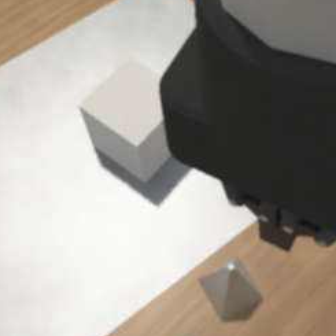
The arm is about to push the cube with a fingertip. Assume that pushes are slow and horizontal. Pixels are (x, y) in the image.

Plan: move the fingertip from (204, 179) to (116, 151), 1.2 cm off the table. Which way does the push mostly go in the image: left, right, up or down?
left

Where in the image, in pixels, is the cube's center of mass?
(137, 119)

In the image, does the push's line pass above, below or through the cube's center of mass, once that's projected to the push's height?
Below it

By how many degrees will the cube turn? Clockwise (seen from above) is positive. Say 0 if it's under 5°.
54
